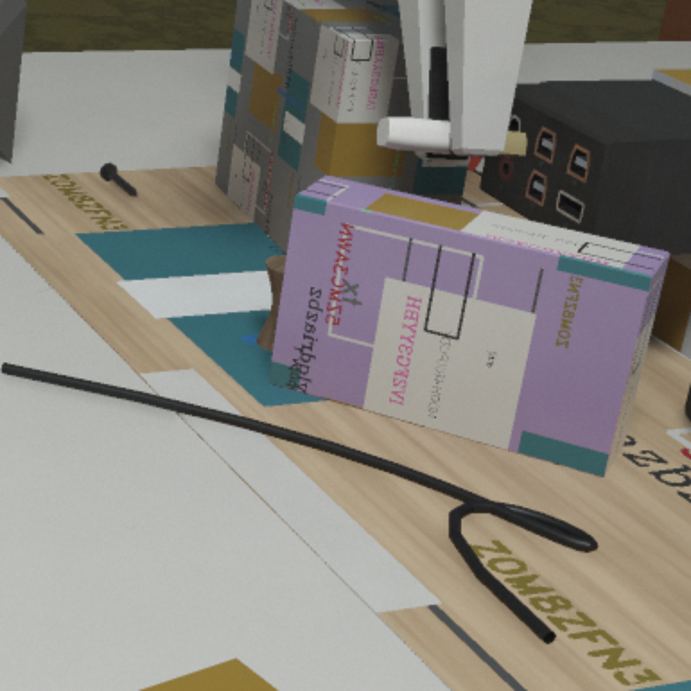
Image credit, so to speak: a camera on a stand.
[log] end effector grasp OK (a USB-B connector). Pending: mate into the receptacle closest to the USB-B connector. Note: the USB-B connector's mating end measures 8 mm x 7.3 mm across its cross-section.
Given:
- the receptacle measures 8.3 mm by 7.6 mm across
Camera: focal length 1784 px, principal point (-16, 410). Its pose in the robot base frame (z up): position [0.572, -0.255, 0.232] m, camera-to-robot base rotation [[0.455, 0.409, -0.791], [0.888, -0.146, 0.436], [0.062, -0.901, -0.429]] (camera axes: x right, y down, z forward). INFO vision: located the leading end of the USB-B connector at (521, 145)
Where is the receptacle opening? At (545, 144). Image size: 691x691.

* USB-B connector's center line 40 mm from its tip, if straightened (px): (410, 148)
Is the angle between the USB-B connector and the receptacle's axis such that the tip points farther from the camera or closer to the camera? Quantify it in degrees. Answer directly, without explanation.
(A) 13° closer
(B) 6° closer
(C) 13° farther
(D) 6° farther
B
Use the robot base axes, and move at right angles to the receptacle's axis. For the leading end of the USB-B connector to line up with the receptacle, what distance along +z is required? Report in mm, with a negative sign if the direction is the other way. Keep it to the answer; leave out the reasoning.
0.0
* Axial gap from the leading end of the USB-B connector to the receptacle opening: 9.1 mm
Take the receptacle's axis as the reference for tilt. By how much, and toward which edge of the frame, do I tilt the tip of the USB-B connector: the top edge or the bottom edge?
7° toward the top edge
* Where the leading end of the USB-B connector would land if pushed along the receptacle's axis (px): (545, 144)
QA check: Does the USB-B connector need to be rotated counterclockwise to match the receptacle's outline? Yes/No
No
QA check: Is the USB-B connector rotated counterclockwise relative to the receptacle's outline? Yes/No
Yes
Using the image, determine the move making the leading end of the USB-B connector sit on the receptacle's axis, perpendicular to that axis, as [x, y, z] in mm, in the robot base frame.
[0.0, 0.0, 0.0]
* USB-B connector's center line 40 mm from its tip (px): (405, 133)
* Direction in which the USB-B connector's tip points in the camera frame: [0.98, 0.06, 0.19]
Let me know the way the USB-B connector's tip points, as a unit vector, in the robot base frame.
[0.32, 0.94, -0.08]
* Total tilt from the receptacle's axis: 9°
